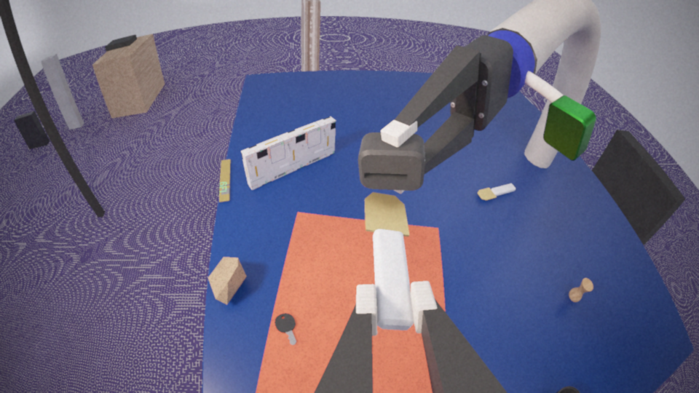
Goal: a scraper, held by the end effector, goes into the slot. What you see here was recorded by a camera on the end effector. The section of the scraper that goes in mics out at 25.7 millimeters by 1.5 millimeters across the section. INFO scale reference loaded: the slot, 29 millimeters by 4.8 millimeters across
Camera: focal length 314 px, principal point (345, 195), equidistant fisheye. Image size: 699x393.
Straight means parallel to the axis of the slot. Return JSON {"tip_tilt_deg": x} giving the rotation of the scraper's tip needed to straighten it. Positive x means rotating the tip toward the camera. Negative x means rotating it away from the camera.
{"tip_tilt_deg": 5}
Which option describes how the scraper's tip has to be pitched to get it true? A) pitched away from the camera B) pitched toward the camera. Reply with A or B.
B
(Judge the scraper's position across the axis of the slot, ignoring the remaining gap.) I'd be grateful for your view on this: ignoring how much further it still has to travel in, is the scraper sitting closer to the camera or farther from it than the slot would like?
farther
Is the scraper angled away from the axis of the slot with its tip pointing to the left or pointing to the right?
Left
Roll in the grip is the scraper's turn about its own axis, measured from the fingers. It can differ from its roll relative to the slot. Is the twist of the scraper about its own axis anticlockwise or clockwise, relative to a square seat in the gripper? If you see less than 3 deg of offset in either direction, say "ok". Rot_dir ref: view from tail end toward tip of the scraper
Clockwise
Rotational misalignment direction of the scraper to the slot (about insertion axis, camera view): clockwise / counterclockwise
clockwise
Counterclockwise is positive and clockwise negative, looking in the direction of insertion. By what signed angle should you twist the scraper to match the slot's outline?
+16°
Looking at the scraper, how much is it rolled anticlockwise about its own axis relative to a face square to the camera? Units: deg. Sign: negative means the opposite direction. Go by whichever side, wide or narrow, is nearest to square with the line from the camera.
-19
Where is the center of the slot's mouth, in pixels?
(385, 176)
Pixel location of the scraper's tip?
(383, 194)
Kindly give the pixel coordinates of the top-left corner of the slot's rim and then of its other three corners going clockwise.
(363, 172), (407, 174), (407, 179), (364, 178)
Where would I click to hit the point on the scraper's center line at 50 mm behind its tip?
(389, 253)
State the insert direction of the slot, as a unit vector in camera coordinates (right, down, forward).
[0.16, -0.70, 0.70]
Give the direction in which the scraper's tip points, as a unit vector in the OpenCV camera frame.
[0.02, -0.64, 0.77]
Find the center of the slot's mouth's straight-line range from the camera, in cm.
21.1 cm
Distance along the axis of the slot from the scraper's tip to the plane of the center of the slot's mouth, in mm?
12 mm
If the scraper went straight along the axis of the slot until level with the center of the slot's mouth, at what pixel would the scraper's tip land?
(385, 181)
